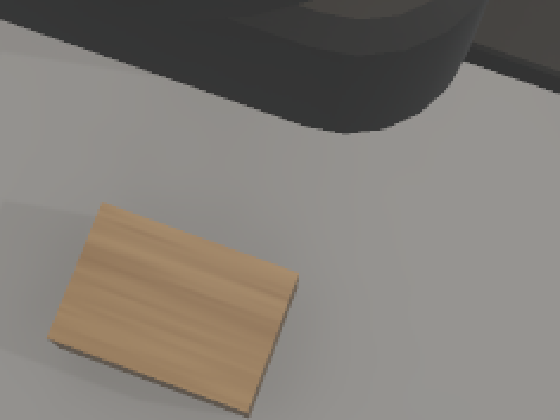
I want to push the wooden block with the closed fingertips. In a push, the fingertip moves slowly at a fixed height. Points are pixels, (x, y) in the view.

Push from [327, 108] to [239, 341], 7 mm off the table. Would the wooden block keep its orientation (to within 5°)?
No.
